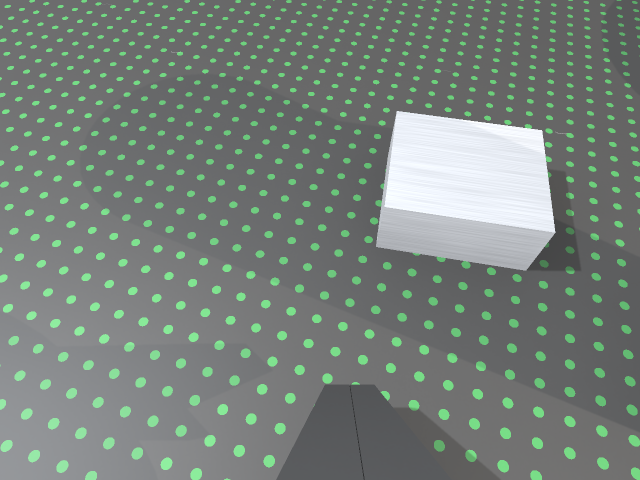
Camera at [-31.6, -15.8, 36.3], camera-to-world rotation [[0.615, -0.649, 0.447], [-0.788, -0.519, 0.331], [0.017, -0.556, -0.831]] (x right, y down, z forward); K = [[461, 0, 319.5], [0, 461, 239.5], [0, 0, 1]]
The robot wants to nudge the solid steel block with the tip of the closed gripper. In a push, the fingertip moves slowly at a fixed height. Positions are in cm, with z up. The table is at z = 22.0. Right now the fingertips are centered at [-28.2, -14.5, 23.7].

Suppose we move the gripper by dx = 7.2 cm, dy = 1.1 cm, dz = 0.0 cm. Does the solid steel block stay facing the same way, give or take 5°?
Yes.
